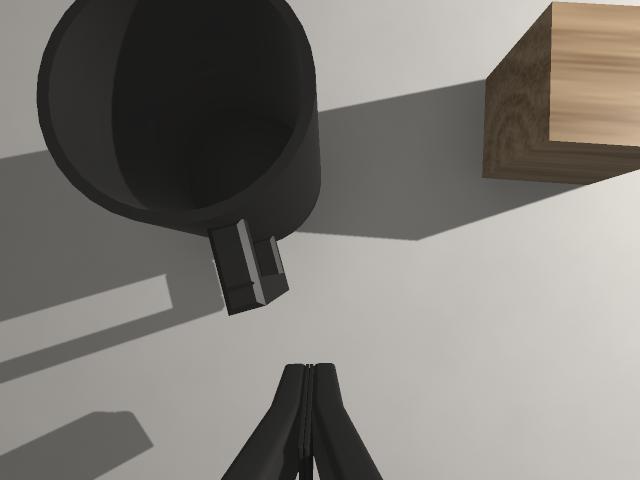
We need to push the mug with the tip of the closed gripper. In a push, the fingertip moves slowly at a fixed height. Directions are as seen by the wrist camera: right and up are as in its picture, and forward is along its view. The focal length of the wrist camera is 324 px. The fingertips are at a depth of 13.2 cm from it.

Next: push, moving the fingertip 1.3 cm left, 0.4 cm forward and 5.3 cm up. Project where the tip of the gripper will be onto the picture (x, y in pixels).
[281, 257]

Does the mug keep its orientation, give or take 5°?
Yes.
